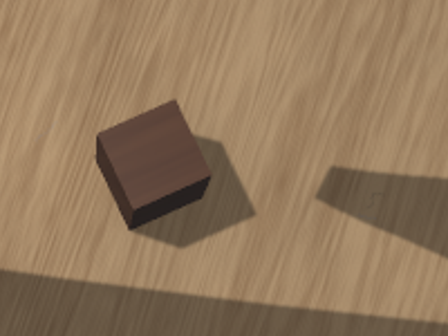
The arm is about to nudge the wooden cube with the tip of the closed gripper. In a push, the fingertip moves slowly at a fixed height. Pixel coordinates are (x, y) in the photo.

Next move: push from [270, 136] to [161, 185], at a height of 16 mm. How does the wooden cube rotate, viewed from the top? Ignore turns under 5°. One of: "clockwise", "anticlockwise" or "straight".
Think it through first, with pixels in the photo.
In the photo, it goes mostly left.
The center of mass is at [151, 167].
The push's line passes below the center of mass.
Pushing left, below the center of mass, turns it clockwise.
Answer: clockwise
